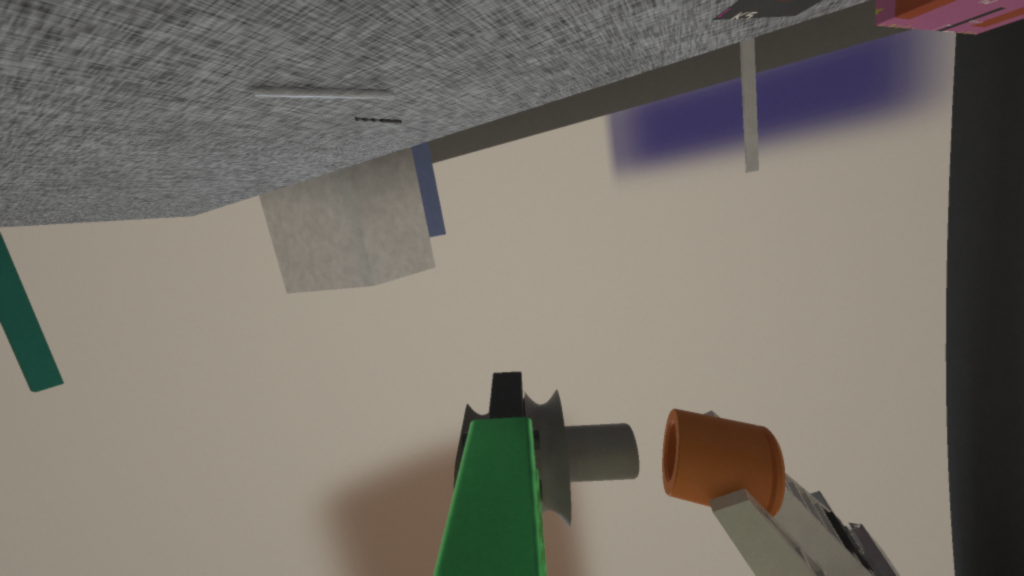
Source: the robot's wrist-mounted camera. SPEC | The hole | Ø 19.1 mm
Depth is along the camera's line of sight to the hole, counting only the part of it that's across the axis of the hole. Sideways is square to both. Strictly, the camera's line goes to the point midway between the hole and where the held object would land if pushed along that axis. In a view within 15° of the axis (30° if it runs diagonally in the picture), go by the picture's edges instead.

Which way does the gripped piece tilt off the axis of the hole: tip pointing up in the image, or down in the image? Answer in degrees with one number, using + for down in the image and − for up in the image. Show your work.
Tip at (631, 450)
30 mm back along its center line: (548, 454)
If it were straight, that would be at (550, 431)
The difference has a component of 22.4 px down in the image
At about 2.86 px/mm, that's 22.4 / 2.86 = 7.8 mm
Its rear end leans asin(7.8 / 30) = 15° that way, so its tip points up in the image
So: -15
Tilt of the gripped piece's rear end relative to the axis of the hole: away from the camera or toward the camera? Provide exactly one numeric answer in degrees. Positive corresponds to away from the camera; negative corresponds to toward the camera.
-9
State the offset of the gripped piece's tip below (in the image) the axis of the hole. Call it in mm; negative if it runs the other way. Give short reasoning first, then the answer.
Tip at (631, 450), hole at (669, 450)
Gap along the axis ≈ 12.8 mm
Pushed straight in, it lands at (668, 459)
Its miss has a component of 8.9 px down in the image
Scale that way ≈ 3.01 px/mm
Offset = 8.9 / 3.01 = 3.0 mm
So: 3.0
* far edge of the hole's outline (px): (664, 449)
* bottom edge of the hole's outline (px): (667, 479)
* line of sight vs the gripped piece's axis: 76°
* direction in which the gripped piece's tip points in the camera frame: [1.00, -0.06, -0.02]
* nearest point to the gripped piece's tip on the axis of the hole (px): (632, 441)
